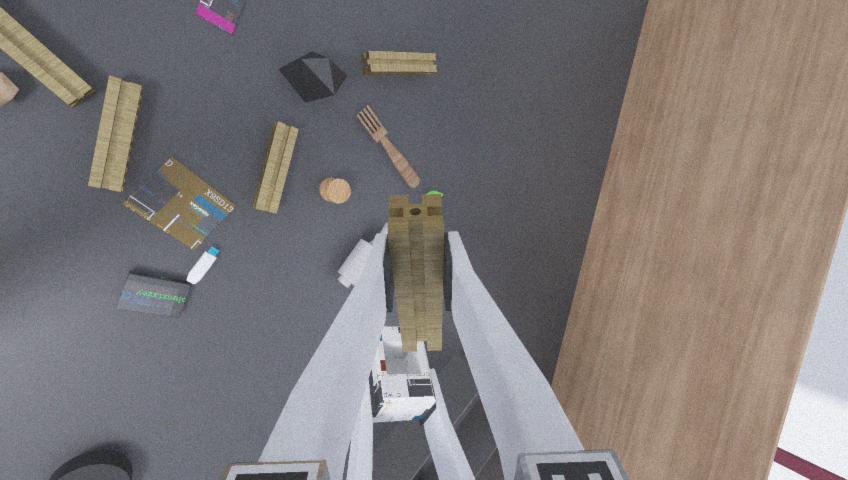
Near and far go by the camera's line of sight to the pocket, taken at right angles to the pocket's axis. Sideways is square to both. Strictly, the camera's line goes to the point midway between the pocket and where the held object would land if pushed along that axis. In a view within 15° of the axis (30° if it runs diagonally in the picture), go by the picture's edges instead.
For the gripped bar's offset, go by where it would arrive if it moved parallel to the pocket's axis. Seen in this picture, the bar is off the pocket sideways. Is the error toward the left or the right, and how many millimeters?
Toward the right, 3 mm

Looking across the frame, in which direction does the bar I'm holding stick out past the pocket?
To the right.

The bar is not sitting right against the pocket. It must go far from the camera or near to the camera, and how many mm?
Near to the camera, by 2 mm.

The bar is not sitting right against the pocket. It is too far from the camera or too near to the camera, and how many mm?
Too far from the camera, by 2 mm.

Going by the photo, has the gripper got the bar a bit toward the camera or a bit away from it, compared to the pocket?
A bit away from the camera, 2 mm.

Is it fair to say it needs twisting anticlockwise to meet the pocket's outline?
Yes

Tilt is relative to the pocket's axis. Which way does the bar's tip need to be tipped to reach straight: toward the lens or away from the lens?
Toward the lens, by 14°.

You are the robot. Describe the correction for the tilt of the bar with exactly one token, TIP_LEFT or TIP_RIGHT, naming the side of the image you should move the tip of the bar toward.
TIP_LEFT

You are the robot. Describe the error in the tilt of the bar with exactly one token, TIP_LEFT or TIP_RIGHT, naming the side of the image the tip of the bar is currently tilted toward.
TIP_RIGHT
